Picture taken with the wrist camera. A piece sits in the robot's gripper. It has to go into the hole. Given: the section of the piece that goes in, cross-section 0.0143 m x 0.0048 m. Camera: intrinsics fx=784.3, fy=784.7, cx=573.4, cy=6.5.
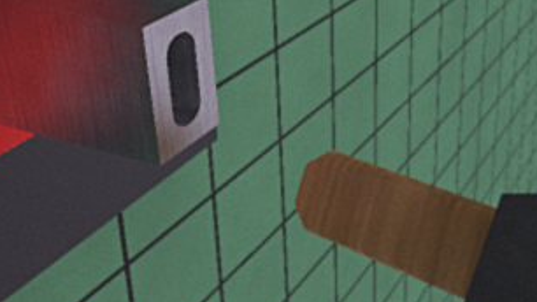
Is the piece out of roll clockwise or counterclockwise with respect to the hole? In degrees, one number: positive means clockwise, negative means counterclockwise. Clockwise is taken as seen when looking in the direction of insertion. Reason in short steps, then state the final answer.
Across its leading end, its midline runs from (298, 208) to (313, 160)
Matched to the hole, that would run from (309, 205) to (302, 163)
So it's rolled about 31° clockwise
Final answer: 31
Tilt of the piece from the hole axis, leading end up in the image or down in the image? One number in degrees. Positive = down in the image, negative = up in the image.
-5
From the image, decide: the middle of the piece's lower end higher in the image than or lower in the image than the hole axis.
Lower
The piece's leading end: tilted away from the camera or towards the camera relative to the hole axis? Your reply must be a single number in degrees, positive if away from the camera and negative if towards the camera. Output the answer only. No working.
17
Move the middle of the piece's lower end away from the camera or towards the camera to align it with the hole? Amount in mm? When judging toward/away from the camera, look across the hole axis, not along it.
Towards, 24.8 mm
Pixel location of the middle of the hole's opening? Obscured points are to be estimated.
(184, 79)
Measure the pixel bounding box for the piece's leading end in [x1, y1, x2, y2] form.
[294, 160, 317, 208]
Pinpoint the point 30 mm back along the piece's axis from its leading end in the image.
(438, 236)
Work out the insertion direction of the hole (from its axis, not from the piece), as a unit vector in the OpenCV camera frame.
[-0.96, -0.18, 0.20]
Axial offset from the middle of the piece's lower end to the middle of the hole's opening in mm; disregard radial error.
11.8 mm
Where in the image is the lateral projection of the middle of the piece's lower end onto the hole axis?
(252, 95)
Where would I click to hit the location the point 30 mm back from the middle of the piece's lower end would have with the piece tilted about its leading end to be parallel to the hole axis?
(465, 224)
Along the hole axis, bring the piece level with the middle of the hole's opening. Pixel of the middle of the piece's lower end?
(246, 169)
